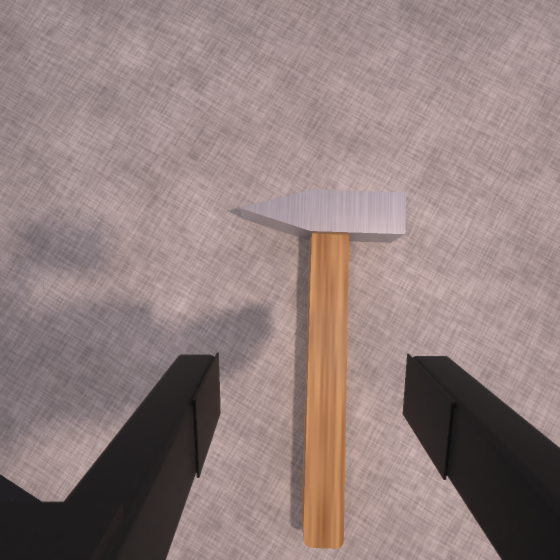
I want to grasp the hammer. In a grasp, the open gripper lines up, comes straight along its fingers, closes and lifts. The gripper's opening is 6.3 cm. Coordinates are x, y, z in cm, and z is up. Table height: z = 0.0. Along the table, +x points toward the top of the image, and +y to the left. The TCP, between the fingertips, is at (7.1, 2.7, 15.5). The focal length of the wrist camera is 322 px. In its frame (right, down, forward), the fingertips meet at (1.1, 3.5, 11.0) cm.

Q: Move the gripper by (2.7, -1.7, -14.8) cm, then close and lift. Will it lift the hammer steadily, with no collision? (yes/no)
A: no

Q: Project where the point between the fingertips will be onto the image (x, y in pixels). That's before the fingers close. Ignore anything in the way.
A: (315, 306)

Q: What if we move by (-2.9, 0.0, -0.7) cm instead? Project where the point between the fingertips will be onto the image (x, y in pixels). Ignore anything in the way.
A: (310, 463)

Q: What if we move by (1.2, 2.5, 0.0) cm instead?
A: (238, 347)
